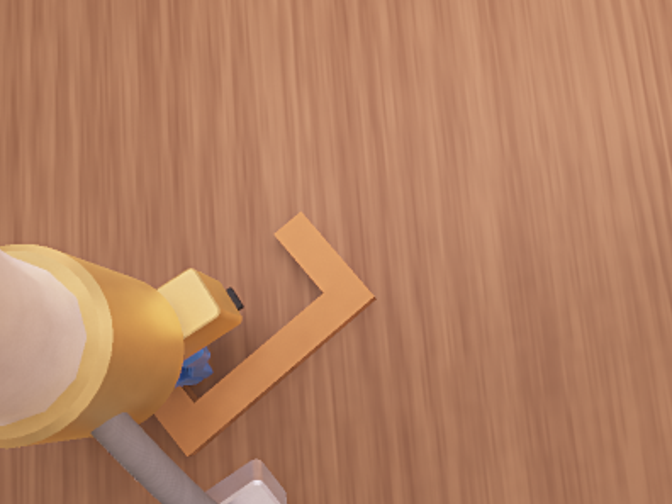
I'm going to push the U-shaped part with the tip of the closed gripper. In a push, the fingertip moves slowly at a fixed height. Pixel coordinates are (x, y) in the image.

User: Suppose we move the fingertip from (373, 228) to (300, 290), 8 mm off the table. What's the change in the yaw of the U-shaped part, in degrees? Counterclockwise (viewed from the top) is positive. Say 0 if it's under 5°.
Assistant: 0
